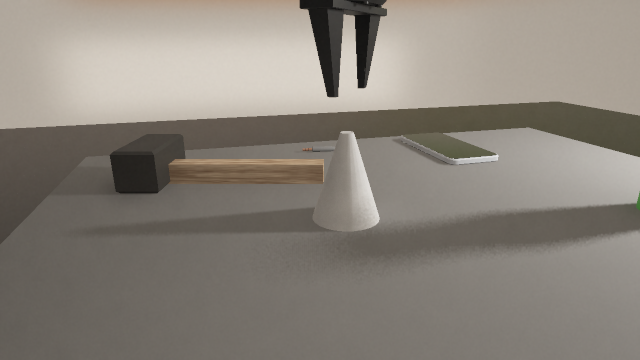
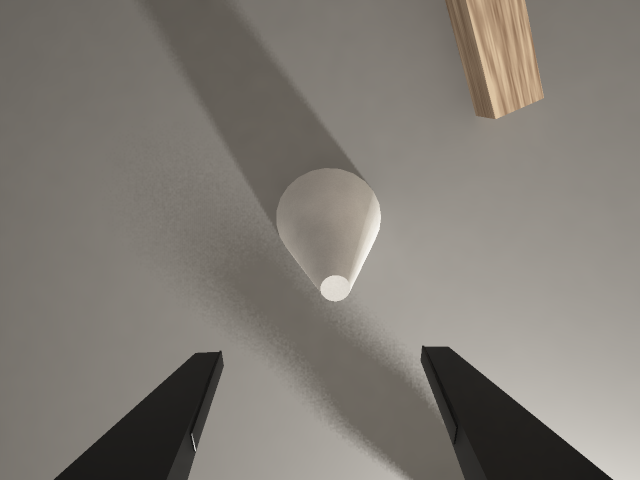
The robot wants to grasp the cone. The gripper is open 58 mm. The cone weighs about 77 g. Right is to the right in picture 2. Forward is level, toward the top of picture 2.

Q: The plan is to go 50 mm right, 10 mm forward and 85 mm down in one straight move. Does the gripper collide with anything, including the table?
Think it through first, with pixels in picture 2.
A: Path of the gripper's tip: (322, 355) to (419, 223)
Height above the table: 110 mm to 25 mm
After 51 mm, a finger hits the cone at (312, 277).
Answer: Yes
